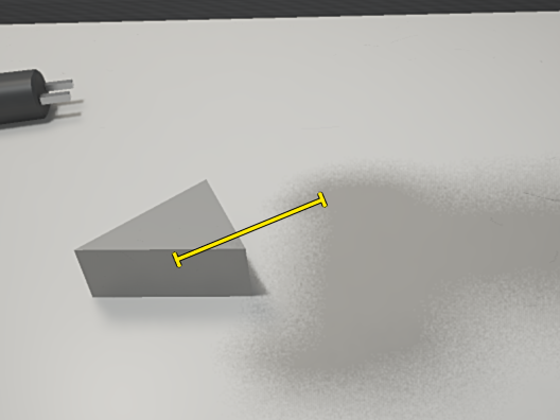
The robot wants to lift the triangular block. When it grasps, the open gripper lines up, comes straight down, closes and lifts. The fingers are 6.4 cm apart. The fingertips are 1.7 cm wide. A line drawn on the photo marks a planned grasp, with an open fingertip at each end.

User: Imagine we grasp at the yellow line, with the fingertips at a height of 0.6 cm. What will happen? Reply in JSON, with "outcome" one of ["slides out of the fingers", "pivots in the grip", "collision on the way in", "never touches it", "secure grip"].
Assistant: {"outcome": "collision on the way in"}
